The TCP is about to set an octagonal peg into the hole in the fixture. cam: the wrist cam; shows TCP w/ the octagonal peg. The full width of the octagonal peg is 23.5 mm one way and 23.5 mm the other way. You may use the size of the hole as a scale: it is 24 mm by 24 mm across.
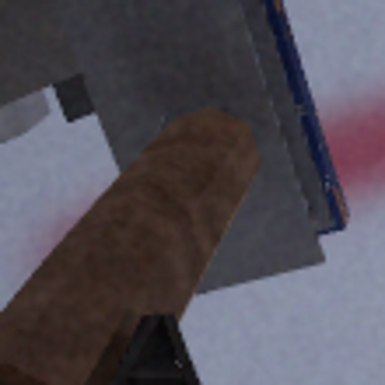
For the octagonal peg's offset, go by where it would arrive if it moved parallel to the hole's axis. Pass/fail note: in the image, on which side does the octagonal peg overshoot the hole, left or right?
Right
